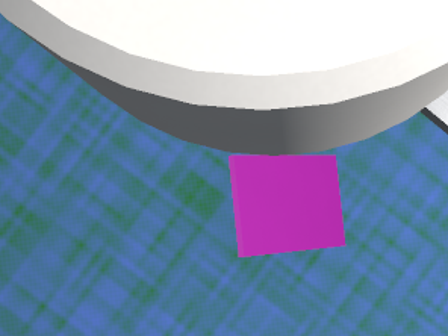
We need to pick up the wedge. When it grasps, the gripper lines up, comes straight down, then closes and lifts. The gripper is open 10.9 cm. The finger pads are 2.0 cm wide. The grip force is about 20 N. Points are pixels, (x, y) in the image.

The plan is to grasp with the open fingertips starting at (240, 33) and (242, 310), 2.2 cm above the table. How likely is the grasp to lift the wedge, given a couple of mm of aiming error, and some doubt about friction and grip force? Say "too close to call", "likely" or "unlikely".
likely
